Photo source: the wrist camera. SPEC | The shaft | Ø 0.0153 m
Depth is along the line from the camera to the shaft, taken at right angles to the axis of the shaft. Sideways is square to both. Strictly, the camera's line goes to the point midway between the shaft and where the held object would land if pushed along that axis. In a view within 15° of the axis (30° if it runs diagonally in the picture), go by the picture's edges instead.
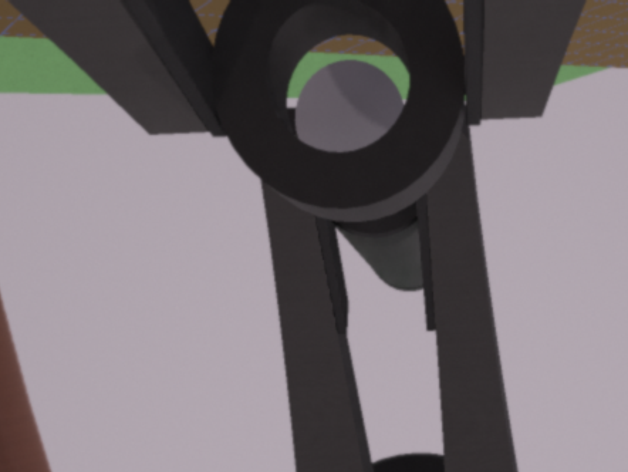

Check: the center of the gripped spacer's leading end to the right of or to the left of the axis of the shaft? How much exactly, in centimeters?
0.1 cm right
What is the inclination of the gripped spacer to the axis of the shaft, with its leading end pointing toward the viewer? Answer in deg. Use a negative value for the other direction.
-2.1
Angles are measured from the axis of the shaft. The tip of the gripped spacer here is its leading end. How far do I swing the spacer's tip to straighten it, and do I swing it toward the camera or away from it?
2.1°, toward the camera
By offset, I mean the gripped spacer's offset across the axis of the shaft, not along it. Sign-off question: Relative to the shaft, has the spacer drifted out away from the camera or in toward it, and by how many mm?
In toward the camera, 2 mm
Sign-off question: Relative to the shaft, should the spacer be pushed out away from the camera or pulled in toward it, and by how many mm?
Out away from the camera, 2 mm
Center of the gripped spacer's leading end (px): [351, 104]
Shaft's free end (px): [350, 118]
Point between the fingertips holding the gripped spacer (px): [345, 98]
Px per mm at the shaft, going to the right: 7.3
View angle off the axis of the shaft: 15.8 degrees
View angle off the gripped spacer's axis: 14.3 degrees
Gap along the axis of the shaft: 1.3 cm
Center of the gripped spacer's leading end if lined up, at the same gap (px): [338, 91]
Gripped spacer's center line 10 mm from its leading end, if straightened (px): [340, 79]
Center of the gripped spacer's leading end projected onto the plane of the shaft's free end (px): [361, 129]
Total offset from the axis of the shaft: 0.2 cm
